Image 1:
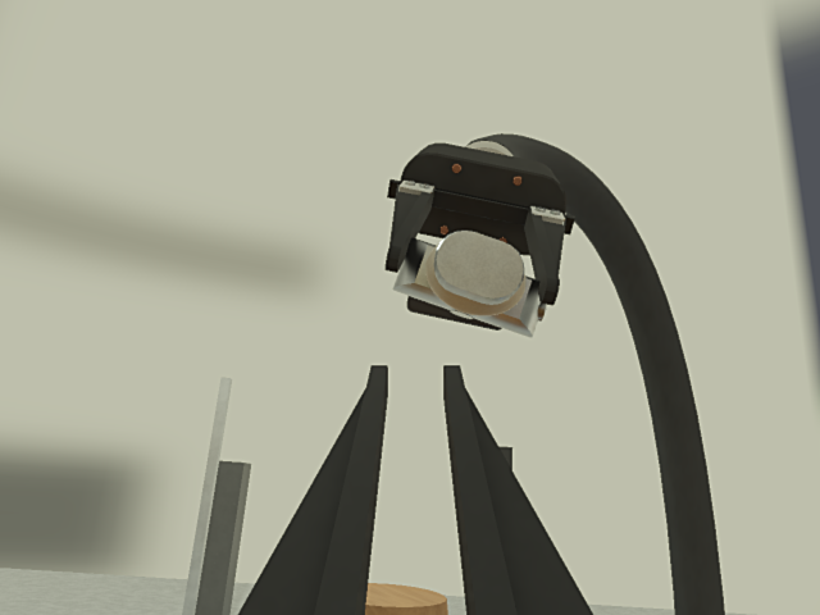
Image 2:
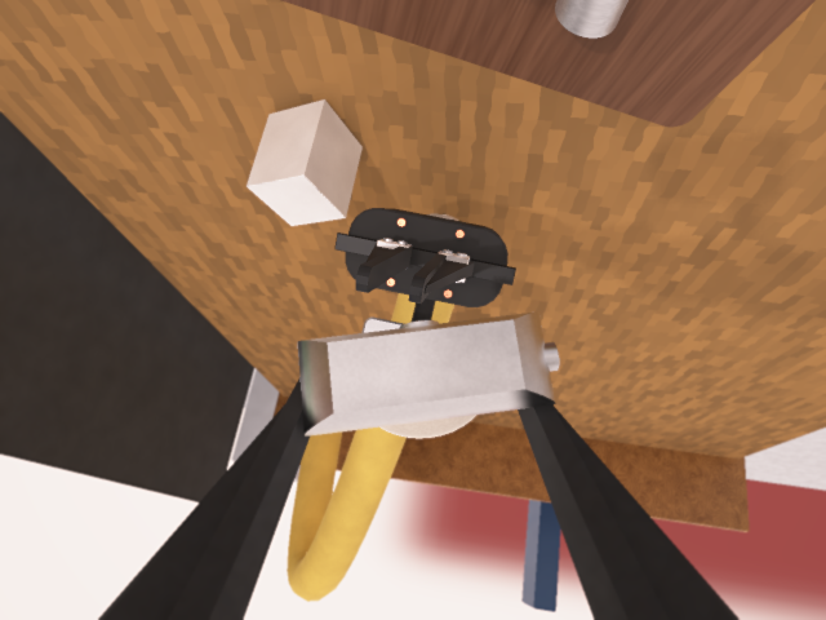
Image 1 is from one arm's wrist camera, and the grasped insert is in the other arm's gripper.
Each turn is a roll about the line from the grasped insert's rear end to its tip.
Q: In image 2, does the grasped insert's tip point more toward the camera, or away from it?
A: away
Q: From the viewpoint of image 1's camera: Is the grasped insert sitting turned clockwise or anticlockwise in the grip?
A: clockwise
